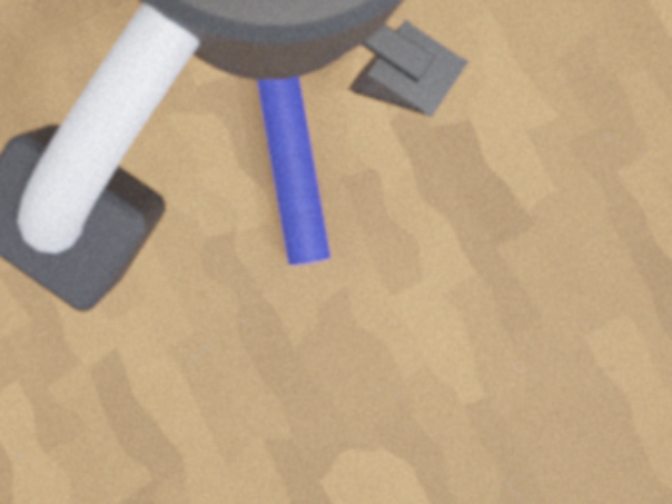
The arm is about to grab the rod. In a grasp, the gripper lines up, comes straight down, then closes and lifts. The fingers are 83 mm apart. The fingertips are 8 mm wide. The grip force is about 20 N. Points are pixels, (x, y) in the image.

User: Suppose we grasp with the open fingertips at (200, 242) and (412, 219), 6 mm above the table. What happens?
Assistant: It's held firmly, and lifts cleanly.
